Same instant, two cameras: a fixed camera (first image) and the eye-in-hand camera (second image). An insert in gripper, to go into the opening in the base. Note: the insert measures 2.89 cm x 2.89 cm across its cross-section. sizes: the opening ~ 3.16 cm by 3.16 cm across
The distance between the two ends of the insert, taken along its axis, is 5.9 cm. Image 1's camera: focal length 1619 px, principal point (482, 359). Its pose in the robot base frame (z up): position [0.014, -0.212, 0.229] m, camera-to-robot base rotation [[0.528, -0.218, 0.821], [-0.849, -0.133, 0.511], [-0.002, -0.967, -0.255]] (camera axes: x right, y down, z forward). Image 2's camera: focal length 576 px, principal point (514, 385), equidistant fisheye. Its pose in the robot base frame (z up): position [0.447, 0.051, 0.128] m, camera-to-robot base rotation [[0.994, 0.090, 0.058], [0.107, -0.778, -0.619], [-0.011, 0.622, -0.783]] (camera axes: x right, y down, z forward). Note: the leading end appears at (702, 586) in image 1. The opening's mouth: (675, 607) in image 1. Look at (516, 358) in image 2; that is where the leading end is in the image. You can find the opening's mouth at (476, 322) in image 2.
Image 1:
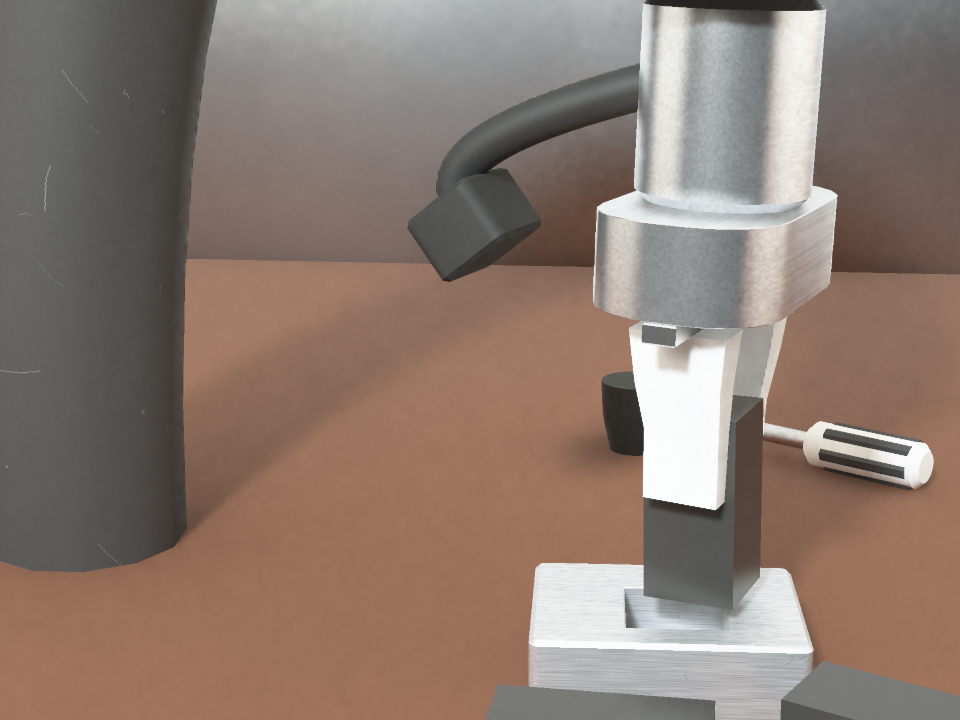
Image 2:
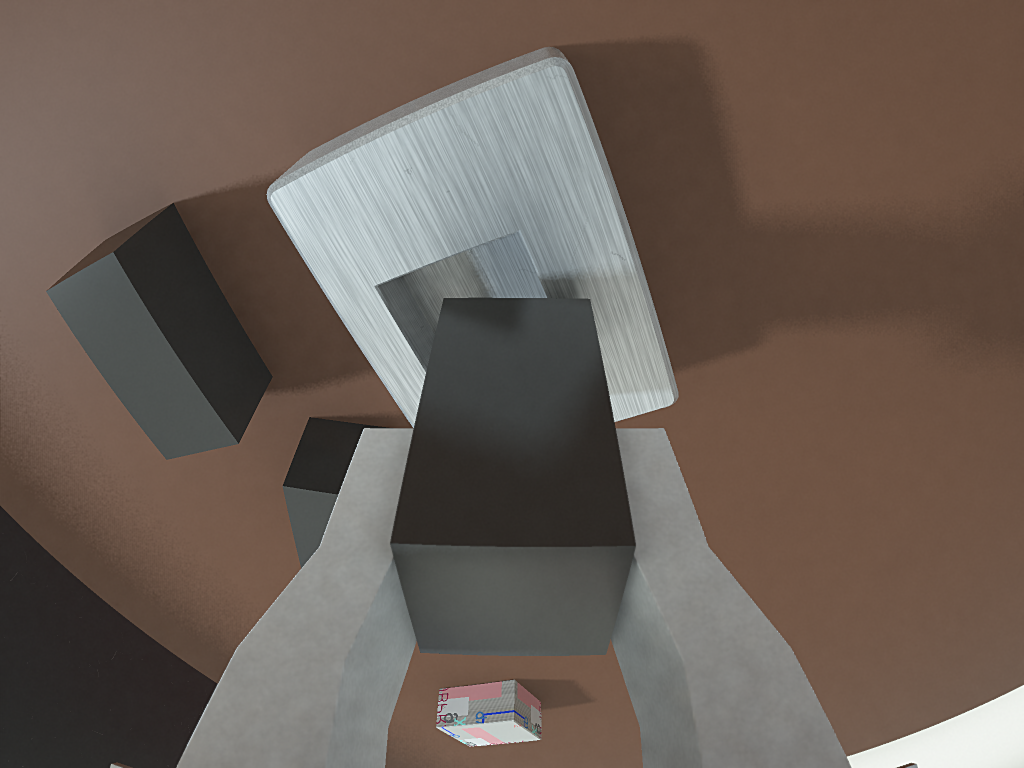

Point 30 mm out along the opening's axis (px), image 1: (678, 517)
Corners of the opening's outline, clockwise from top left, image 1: (624, 586), (722, 589), (730, 630), (625, 627)
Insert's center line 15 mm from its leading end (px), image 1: (702, 541)
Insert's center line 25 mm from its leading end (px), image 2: (515, 439)
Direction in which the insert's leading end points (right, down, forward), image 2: [0.01, -0.60, 0.80]
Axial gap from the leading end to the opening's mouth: 5.1 mm
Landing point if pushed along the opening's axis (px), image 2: (516, 344)
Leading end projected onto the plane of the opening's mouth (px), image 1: (701, 601)
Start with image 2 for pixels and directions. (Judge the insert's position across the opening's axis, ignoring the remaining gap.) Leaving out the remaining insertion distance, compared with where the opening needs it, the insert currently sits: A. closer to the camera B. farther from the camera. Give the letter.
B
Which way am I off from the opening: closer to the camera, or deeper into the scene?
Deeper into the scene.
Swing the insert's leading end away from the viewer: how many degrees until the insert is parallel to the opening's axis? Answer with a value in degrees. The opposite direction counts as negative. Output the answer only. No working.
-1.3
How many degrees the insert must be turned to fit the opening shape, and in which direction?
21.9° counterclockwise
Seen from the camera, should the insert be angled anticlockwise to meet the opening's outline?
Yes
